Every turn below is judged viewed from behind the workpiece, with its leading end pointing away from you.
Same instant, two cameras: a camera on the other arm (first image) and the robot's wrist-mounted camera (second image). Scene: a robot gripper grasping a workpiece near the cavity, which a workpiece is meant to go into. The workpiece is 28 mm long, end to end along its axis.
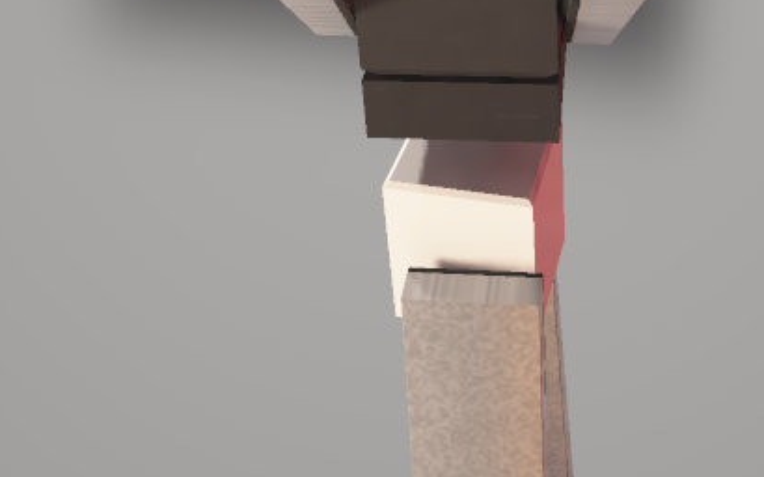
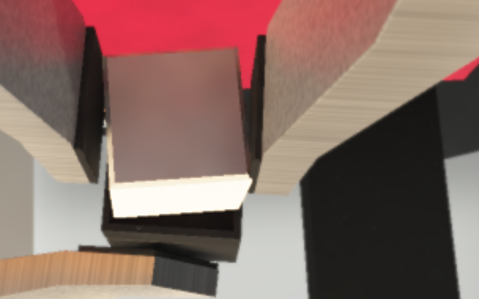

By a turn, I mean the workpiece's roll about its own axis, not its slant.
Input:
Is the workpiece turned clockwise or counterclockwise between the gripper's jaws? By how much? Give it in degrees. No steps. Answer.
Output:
counterclockwise, 8 deg
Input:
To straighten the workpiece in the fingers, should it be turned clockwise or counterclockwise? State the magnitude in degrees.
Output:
clockwise, 8 deg
